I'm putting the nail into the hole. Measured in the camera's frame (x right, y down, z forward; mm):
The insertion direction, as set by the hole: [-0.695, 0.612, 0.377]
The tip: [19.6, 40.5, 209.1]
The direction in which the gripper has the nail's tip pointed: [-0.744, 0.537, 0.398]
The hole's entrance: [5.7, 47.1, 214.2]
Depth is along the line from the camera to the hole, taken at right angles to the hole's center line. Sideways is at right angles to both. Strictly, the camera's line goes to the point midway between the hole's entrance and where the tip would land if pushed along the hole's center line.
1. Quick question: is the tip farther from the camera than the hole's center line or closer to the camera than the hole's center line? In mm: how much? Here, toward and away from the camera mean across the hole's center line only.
1.7 mm farther
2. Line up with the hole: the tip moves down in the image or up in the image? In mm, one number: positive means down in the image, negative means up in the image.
-4.0
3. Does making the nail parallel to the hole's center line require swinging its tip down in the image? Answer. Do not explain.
Yes
